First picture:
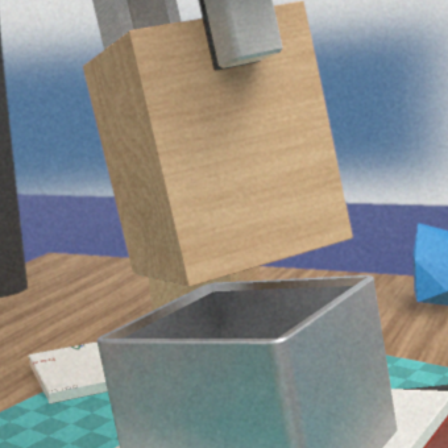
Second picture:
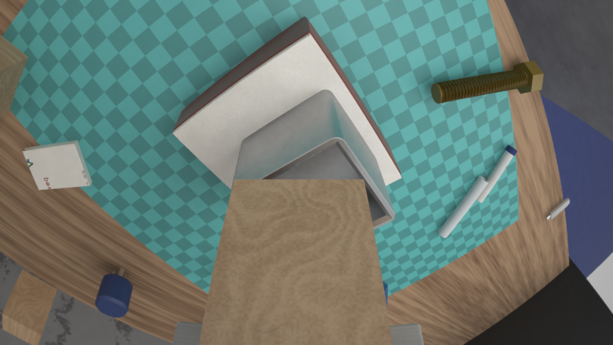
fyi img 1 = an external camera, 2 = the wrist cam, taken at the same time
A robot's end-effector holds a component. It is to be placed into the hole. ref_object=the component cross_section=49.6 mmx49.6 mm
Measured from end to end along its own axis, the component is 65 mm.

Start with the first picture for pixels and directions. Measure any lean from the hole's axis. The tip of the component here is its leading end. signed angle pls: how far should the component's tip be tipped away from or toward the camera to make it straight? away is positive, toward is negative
+1.5°

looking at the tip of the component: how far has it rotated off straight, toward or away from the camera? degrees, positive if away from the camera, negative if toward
-1.5°

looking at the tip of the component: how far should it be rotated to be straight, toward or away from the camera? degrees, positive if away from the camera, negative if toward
+1.5°

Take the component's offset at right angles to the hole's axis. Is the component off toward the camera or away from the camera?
away from the camera

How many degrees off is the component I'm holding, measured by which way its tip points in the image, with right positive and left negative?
2.2°

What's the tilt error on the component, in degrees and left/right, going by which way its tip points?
2.2° right

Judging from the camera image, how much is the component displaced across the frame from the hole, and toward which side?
2.1 mm toward the right

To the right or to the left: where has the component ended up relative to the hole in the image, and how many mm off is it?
To the right, 2.1 mm
